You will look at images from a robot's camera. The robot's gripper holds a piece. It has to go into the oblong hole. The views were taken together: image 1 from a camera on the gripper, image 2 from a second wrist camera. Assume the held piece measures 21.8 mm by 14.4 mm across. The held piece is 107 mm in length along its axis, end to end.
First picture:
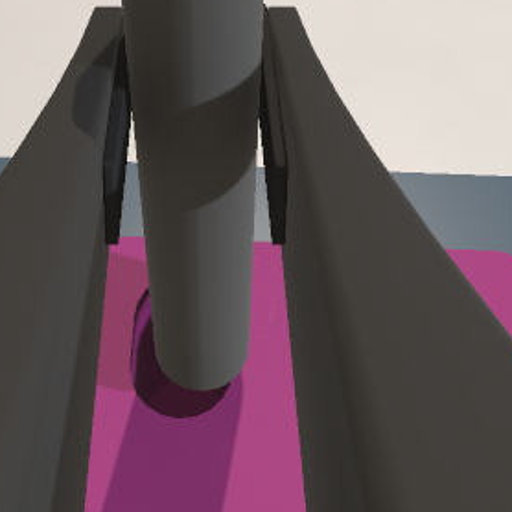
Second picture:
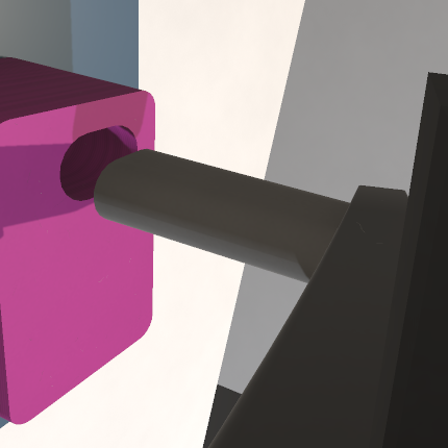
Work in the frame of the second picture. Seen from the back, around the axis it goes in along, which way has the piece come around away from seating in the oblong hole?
Counterclockwise
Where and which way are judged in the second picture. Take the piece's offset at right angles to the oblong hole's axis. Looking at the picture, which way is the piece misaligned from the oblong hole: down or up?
Down
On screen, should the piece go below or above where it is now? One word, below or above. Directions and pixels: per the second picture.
above
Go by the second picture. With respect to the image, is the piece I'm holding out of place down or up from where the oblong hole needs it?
down
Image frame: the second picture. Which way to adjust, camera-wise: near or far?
Near.
